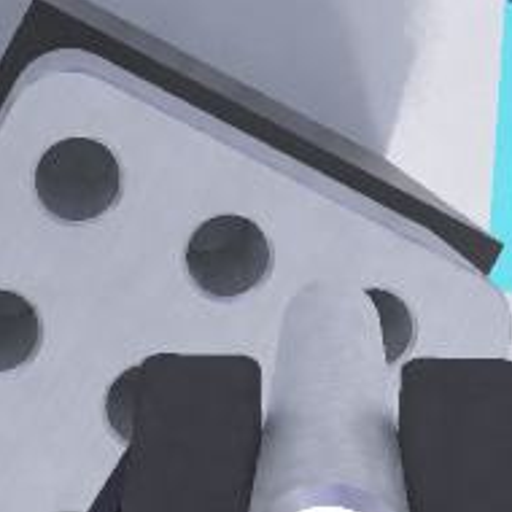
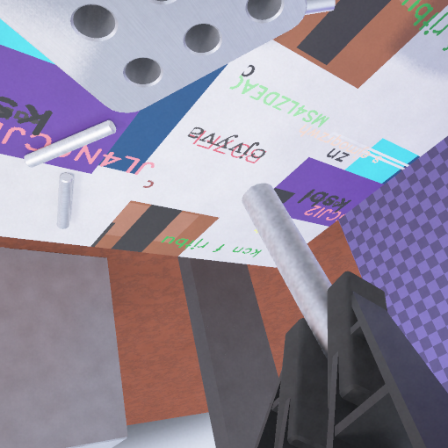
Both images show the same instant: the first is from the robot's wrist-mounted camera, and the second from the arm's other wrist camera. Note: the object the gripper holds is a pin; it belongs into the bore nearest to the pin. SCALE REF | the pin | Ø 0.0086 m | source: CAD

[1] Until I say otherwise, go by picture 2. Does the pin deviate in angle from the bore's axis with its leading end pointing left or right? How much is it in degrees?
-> Left, 9.8°
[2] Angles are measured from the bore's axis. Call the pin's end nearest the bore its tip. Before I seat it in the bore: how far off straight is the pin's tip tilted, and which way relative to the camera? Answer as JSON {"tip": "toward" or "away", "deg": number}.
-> {"tip": "away", "deg": 4.6}
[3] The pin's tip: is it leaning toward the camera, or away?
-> away
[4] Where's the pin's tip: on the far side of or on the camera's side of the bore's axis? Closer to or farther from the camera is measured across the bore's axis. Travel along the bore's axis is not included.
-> Far side
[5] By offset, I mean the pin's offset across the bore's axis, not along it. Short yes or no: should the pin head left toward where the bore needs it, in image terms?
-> Yes
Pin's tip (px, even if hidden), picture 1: [330, 325]
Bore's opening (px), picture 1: [228, 256]
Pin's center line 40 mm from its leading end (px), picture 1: [329, 460]
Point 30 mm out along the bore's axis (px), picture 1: [259, 320]
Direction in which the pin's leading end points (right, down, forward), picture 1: [0.03, 0.00, 1.00]
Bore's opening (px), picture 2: [203, 40]
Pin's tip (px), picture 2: [256, 193]
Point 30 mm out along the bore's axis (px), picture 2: [225, 113]
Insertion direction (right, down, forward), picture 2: [-0.31, -0.81, 0.50]
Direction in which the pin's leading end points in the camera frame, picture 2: [-0.46, -0.71, 0.54]
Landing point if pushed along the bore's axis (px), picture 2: [212, 55]
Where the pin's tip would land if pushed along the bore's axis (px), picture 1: [256, 212]
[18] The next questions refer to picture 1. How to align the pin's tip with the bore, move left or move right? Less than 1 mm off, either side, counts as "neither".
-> Left
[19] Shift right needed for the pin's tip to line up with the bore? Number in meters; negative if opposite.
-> -0.0034
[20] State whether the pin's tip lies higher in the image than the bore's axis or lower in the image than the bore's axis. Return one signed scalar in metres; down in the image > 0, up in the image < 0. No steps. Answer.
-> -0.0053
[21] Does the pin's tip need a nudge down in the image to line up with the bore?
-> Yes
